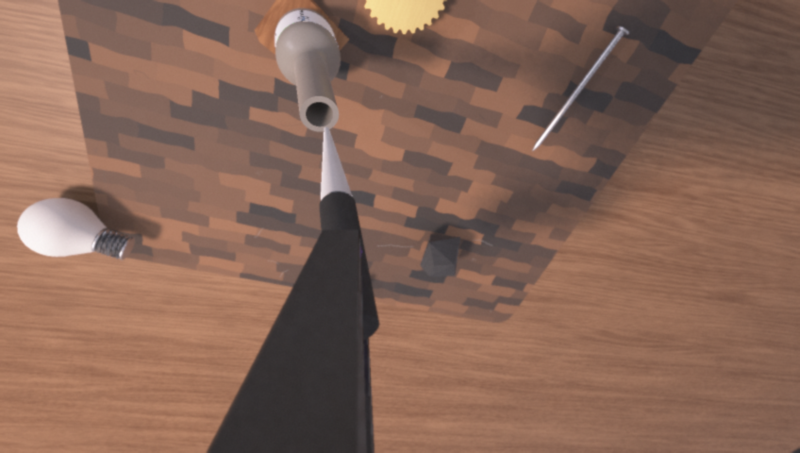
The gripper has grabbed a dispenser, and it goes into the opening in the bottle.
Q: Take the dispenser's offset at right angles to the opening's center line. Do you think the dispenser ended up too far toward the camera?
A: No
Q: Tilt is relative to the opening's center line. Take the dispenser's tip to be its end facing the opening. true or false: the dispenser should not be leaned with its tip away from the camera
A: true
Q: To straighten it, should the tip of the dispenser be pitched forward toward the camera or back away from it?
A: The tip should be pitched forward toward the camera.
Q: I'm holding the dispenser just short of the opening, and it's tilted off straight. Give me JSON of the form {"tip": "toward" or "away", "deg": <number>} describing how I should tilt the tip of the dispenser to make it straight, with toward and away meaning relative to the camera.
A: {"tip": "toward", "deg": 2}
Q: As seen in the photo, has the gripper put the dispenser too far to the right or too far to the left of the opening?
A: It has put it too far to the right.
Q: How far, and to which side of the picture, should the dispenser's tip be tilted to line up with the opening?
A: 2° to the left
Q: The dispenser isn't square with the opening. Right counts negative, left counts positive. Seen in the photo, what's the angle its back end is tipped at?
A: 2°
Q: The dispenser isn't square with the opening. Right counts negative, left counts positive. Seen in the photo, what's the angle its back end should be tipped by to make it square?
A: -2°
